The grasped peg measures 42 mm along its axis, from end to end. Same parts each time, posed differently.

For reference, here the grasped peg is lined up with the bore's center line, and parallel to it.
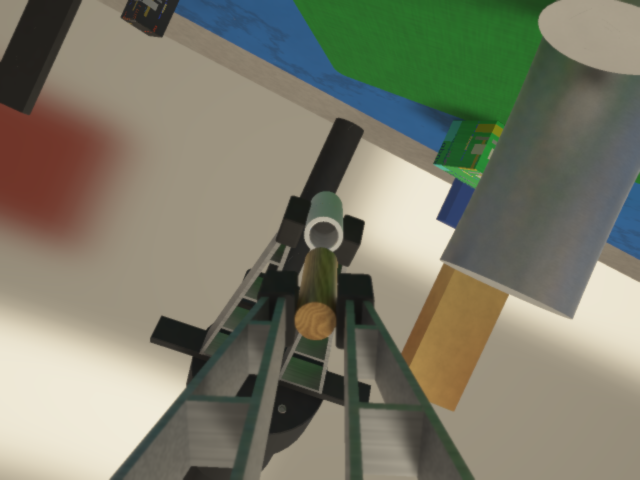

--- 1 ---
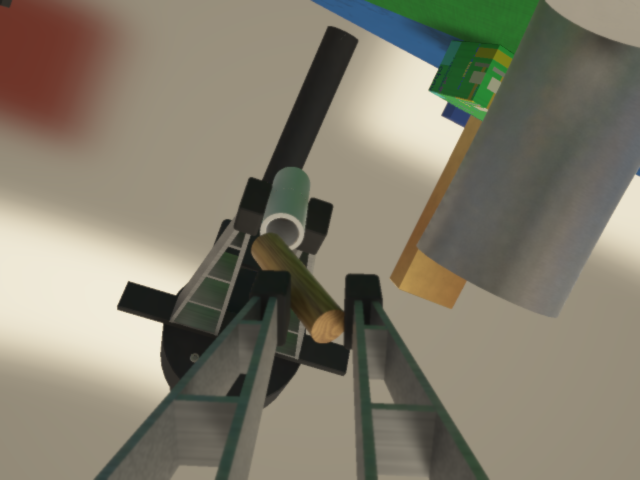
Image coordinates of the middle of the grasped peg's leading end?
(267, 247)
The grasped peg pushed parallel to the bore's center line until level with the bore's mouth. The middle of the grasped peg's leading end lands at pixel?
(270, 232)
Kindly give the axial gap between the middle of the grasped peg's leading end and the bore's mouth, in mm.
10 mm

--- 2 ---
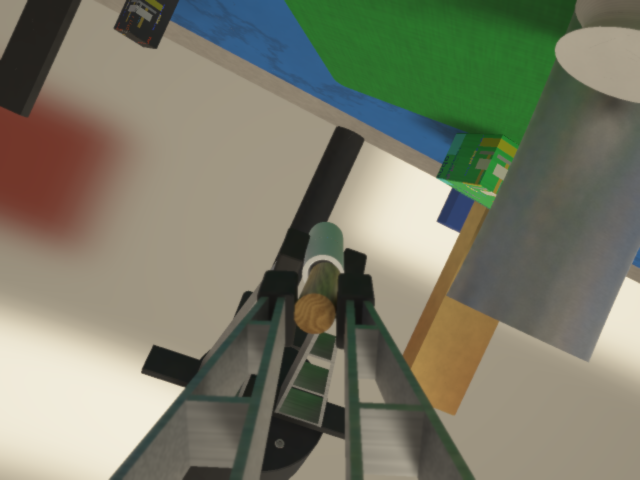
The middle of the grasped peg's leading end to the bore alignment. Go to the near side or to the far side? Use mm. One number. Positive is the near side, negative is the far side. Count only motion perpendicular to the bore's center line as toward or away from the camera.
-4
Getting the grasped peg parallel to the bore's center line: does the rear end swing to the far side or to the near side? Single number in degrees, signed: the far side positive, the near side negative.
10
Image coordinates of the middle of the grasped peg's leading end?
(325, 278)
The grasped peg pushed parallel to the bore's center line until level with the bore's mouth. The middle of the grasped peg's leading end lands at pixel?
(326, 265)
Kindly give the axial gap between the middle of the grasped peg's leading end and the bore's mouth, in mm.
12 mm

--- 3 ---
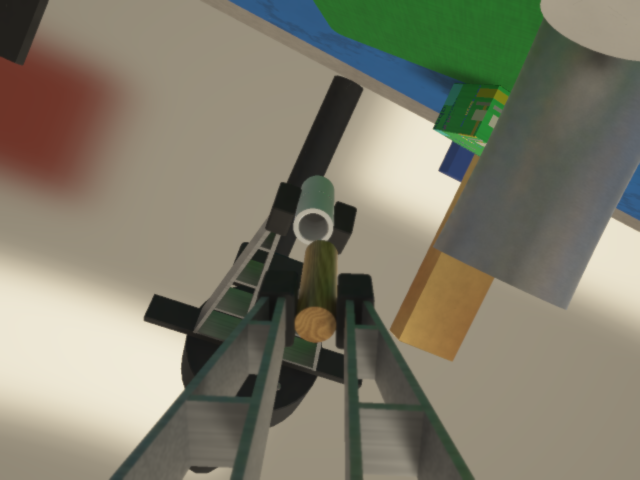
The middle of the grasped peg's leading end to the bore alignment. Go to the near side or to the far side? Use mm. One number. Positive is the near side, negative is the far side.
-1
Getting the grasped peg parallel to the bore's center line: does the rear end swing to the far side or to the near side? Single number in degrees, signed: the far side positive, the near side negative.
0
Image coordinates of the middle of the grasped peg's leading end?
(321, 254)
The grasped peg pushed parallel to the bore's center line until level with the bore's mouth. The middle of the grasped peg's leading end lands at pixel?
(323, 226)
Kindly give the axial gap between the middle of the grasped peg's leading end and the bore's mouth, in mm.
24 mm
